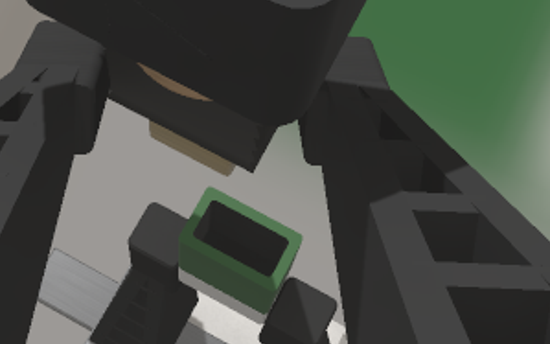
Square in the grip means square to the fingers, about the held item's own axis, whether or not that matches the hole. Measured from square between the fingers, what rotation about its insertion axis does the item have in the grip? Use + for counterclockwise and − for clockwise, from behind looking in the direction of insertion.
-25.8°

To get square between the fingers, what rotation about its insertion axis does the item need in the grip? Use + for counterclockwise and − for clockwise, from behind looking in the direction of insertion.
25.8°

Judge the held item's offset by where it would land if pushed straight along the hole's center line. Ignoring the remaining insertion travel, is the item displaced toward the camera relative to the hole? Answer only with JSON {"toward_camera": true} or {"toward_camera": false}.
{"toward_camera": false}

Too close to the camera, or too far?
Too far.

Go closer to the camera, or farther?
Closer.

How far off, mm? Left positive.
8.3 mm
